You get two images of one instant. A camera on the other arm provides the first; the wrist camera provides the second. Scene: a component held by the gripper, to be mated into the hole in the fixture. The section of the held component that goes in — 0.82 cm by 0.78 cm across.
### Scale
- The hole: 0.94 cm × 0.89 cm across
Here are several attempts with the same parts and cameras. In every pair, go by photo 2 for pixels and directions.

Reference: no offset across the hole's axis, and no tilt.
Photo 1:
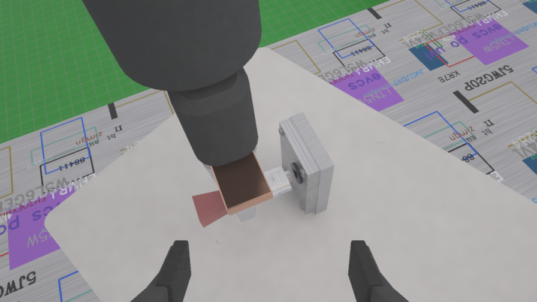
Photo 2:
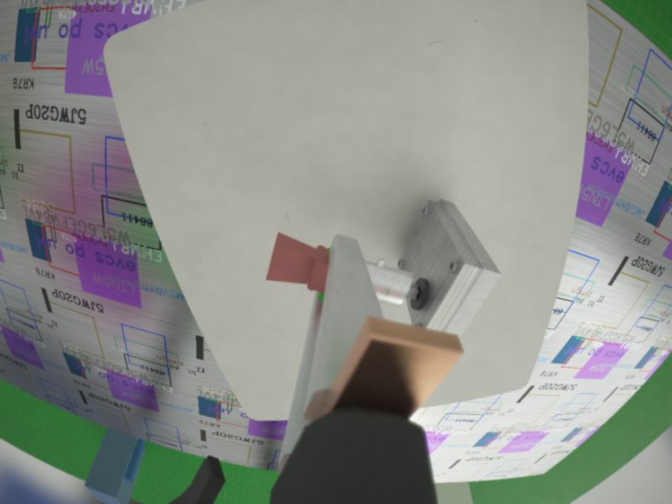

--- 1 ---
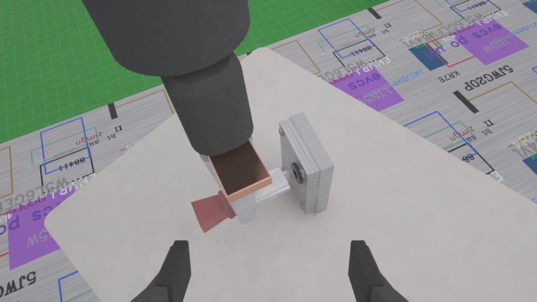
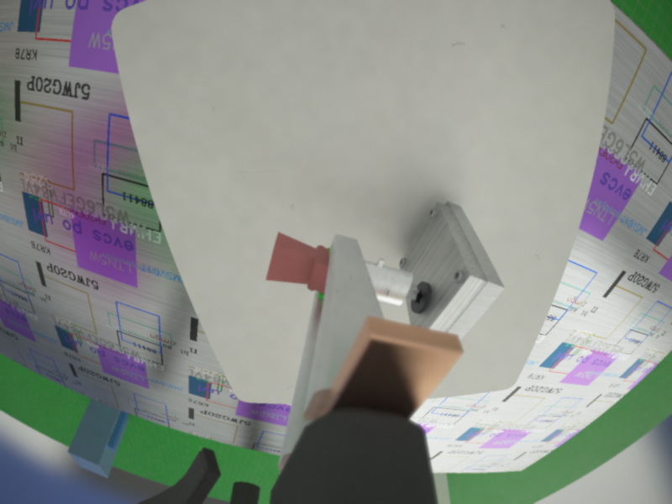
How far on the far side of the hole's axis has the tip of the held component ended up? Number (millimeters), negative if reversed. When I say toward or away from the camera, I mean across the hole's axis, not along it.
-0.2
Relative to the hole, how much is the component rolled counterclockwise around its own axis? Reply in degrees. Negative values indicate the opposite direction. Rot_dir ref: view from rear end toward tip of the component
4
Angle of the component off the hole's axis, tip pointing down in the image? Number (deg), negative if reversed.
-3
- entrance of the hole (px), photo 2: (418, 297)
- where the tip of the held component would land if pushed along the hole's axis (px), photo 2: (420, 294)
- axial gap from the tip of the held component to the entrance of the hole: 2.7 mm

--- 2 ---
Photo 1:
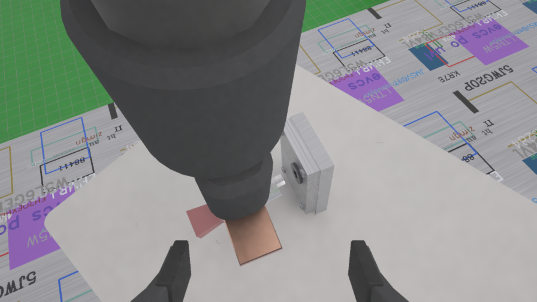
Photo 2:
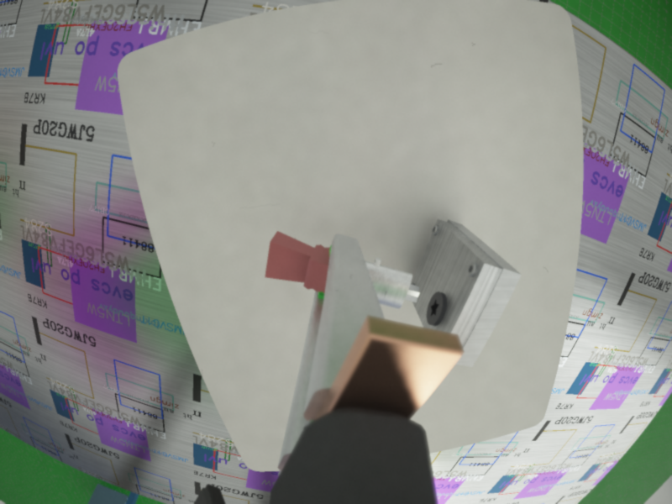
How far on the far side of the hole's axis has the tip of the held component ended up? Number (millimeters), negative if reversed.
3.3
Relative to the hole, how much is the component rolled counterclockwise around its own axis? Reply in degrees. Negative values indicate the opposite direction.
-11
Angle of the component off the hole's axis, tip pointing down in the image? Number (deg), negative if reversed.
1
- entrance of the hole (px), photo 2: (434, 308)
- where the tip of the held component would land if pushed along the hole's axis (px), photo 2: (433, 299)
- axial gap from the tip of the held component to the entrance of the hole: 9.1 mm

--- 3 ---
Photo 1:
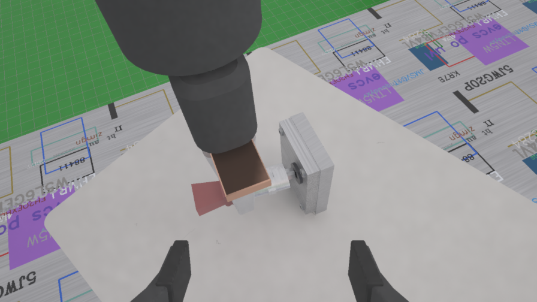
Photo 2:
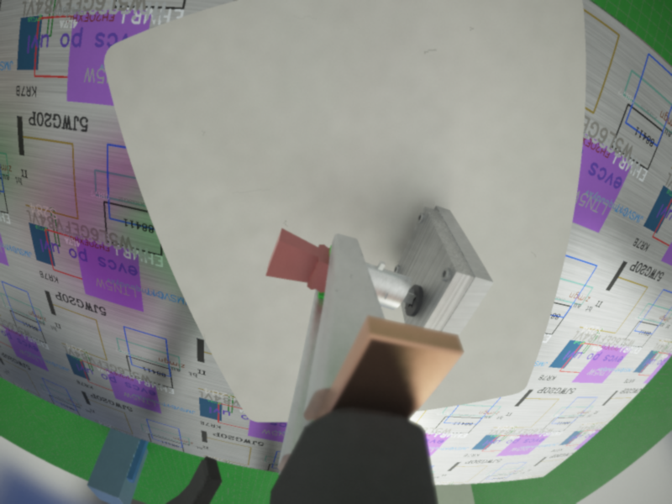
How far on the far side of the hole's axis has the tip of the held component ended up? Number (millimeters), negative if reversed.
-0.4
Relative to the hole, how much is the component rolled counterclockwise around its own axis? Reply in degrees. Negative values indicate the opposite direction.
0
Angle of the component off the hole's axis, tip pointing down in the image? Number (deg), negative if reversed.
3
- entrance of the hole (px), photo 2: (411, 300)
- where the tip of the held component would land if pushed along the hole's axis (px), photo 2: (412, 297)
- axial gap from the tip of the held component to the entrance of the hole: 0.6 mm

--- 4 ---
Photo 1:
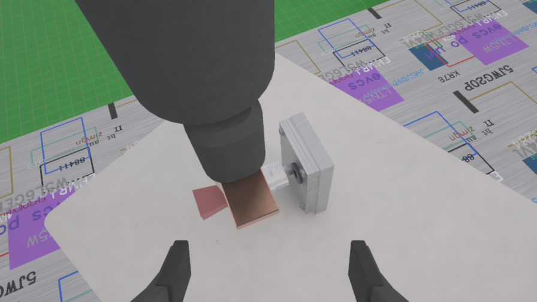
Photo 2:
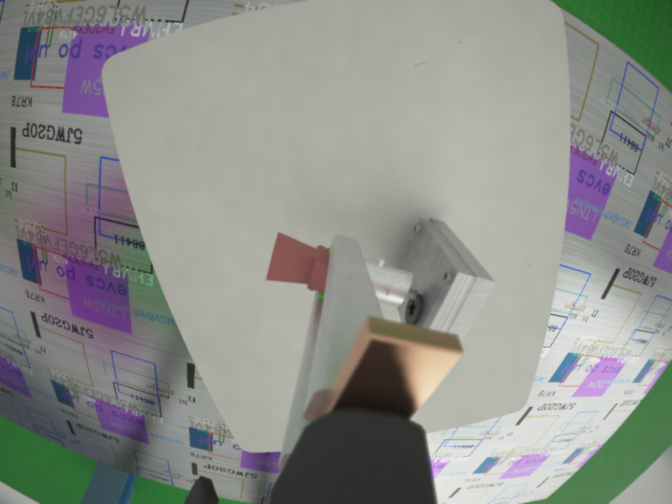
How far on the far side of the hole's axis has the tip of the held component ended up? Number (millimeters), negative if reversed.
0.4
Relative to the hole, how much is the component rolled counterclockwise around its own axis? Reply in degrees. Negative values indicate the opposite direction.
-7
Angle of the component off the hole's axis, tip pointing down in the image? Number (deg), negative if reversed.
0
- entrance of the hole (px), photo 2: (412, 308)
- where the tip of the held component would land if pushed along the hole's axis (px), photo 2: (415, 293)
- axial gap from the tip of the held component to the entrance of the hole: 0.2 mm
